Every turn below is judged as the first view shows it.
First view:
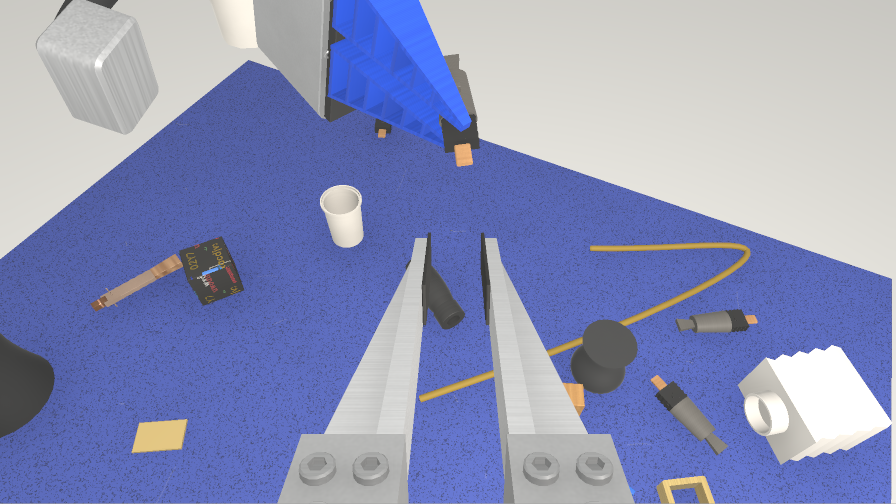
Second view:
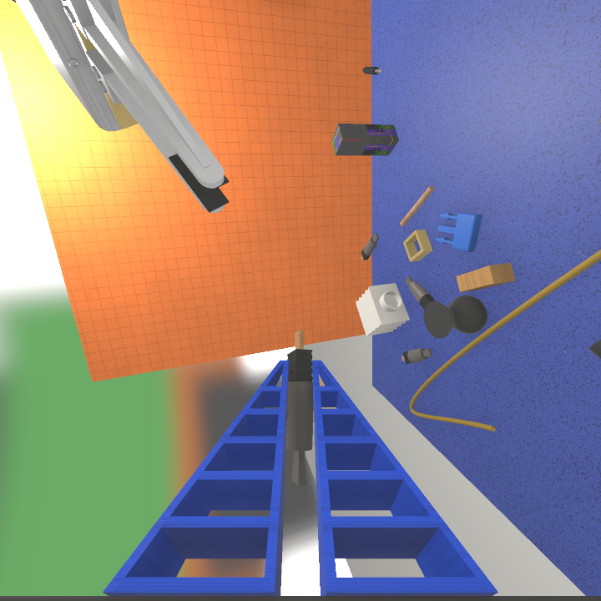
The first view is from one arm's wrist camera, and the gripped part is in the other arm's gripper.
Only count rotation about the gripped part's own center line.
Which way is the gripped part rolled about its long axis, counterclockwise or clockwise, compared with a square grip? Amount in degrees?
counterclockwise, 17.6 deg
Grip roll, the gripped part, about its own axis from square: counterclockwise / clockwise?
counterclockwise
